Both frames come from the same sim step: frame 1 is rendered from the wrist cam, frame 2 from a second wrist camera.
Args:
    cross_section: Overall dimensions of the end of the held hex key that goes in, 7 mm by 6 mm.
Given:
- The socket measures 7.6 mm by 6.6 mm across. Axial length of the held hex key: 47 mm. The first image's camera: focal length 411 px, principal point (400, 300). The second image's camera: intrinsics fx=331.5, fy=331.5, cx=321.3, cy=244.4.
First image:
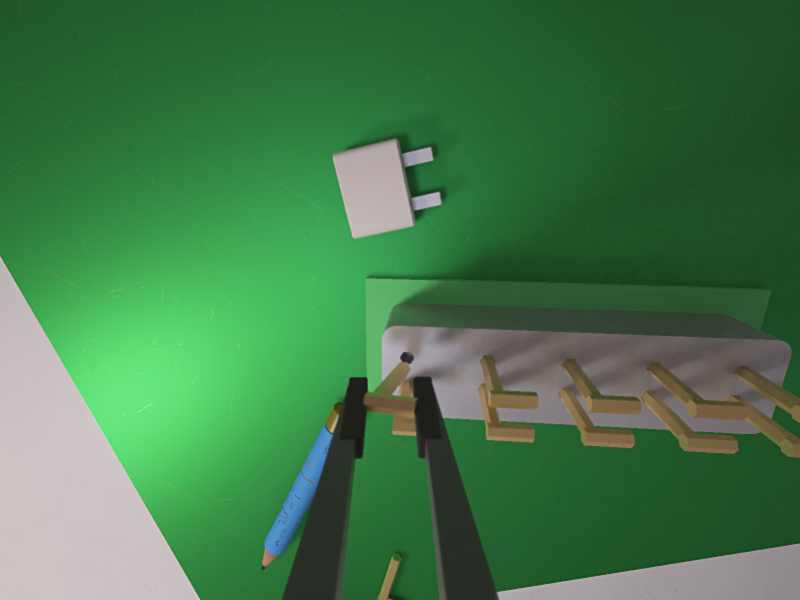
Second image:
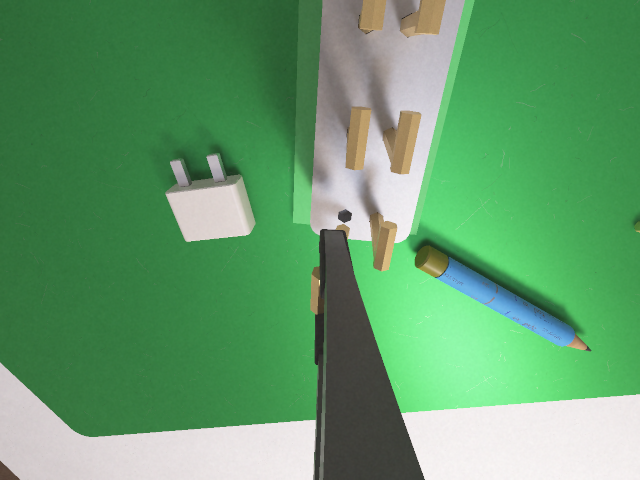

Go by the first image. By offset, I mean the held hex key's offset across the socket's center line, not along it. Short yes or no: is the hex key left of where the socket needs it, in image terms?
Yes
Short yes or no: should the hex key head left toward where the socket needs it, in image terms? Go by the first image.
No
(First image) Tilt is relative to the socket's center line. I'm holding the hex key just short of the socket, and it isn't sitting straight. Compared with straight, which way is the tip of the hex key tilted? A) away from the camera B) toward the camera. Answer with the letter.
A
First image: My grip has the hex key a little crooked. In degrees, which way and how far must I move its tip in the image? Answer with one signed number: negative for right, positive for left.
11°
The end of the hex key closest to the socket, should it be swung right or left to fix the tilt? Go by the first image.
It should be swung left.
